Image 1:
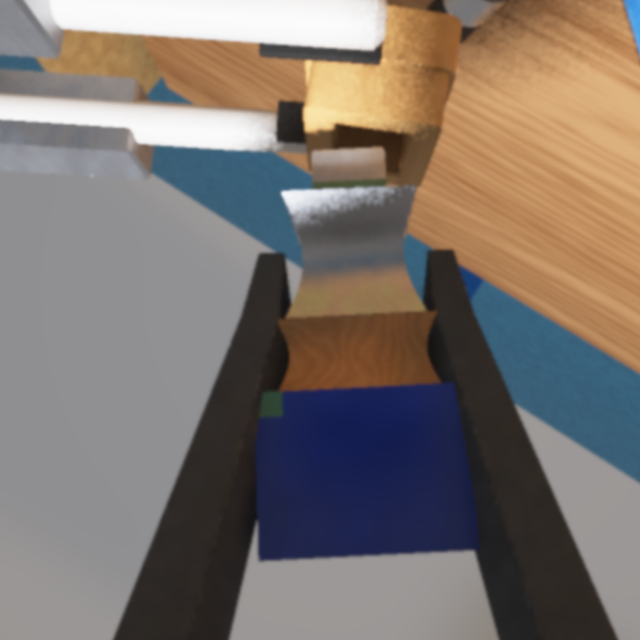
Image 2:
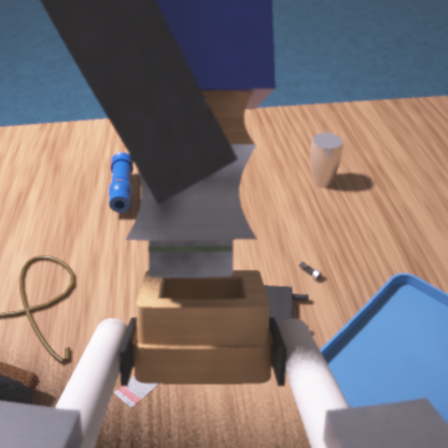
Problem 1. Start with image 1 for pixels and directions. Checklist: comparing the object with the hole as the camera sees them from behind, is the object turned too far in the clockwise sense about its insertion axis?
No
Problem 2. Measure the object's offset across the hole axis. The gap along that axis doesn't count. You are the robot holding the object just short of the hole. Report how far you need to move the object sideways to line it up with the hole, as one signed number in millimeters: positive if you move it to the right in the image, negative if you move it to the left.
+3.8 mm
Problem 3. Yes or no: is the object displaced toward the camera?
Yes
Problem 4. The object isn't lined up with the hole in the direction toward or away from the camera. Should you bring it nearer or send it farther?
Farther
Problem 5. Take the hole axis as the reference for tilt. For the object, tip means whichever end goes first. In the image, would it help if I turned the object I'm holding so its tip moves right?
Yes
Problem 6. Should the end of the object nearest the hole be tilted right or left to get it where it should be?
right
